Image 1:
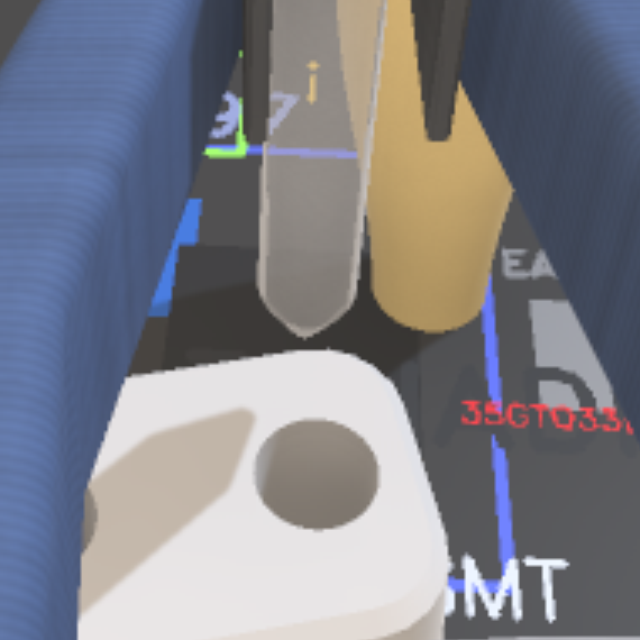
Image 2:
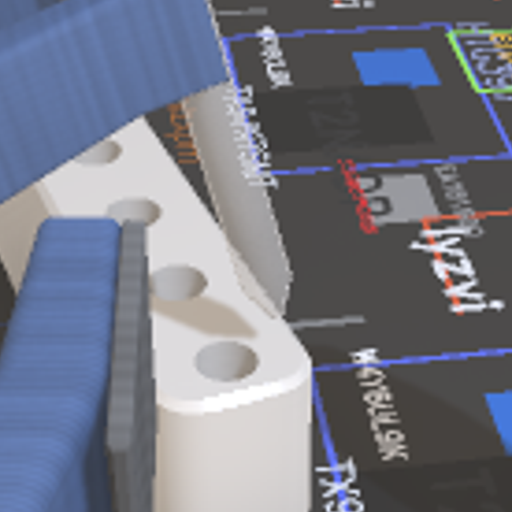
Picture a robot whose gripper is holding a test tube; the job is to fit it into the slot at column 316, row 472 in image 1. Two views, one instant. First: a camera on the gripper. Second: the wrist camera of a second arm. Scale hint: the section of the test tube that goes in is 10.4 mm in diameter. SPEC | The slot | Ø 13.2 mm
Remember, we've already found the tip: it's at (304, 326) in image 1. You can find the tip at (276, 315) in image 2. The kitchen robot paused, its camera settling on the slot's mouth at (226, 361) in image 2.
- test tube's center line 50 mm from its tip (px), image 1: (324, 41)
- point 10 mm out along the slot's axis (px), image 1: (318, 405)
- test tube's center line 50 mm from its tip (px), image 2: (214, 114)
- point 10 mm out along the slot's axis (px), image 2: (225, 322)
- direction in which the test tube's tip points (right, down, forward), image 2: [0.22, 0.80, 0.56]
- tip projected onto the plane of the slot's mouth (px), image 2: (276, 351)
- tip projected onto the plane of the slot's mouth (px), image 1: (302, 387)

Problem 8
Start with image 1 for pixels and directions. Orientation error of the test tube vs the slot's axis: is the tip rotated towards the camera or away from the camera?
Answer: away

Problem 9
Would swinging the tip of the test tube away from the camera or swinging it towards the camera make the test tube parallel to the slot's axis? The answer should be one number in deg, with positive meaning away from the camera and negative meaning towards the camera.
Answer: -14

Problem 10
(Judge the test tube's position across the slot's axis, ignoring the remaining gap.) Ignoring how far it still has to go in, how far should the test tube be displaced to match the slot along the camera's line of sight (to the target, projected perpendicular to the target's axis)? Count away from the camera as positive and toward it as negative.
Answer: -10.6 mm

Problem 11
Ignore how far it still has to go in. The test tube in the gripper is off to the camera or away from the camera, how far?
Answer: Away from the camera, 10.6 mm.

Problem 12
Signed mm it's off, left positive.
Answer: 1.8 mm

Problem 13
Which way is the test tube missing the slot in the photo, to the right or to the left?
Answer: It's missing it to the left.
